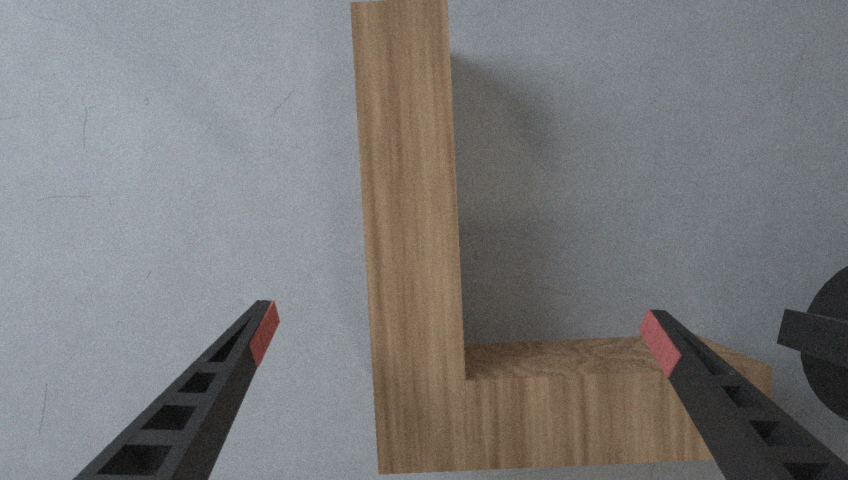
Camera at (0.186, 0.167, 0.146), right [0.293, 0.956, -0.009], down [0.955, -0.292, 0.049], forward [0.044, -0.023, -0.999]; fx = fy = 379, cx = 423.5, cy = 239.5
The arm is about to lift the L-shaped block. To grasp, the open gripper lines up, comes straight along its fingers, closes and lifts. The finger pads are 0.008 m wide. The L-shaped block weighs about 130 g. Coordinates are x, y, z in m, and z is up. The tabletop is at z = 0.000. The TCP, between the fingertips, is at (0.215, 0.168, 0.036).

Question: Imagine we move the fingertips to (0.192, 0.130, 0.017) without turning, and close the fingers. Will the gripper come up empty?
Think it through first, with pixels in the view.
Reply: Open fingertips: (175, 266) and (486, 273)
Their height above the table: 0.017 m
Way in: clear.
The fingers overlap it by 0.021 m from their tips.
Width at the pads: 0.028 m
Once gripped, the pads press on it head-on.
Weight: about 130 g
Center of mass: (485, 301)
The pads can hold that.
Answer: No

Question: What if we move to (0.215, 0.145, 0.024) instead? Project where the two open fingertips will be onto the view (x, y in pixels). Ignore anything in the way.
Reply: (226, 322) and (553, 330)
